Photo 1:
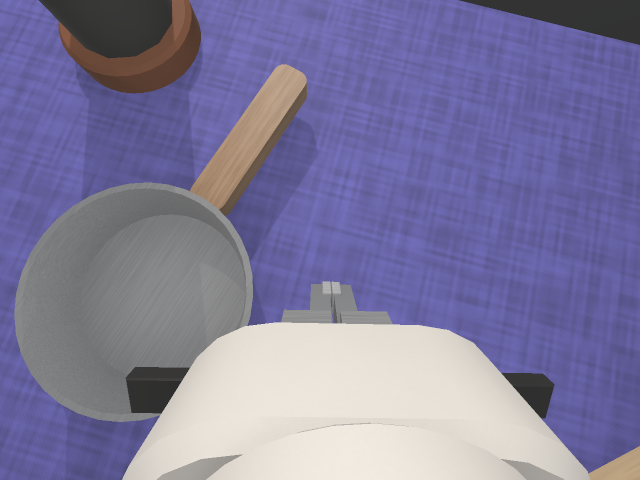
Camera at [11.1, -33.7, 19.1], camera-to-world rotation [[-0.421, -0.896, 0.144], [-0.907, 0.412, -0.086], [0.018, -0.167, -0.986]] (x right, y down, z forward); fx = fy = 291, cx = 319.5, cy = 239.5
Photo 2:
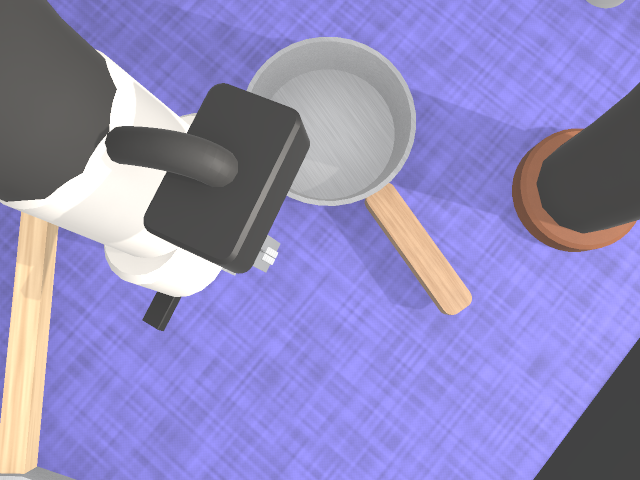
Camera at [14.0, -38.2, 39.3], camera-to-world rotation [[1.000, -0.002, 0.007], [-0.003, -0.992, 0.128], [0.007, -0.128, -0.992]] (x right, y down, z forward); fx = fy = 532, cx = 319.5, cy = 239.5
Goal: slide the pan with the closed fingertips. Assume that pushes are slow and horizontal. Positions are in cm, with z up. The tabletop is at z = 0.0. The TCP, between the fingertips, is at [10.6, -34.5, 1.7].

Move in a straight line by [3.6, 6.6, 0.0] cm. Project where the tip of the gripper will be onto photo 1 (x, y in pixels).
[202, 283]

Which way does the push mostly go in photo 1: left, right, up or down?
left

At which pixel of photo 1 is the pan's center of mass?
[166, 280]

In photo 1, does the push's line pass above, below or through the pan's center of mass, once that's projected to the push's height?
Through it

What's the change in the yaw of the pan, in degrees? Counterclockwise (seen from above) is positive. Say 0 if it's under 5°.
0

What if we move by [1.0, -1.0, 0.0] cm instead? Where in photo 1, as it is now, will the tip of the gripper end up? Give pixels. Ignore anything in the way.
[337, 269]

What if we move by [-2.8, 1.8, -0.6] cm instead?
[322, 348]

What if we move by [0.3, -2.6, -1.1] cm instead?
[364, 268]

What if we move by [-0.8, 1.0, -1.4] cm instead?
[320, 310]

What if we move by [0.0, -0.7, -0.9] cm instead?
[340, 287]
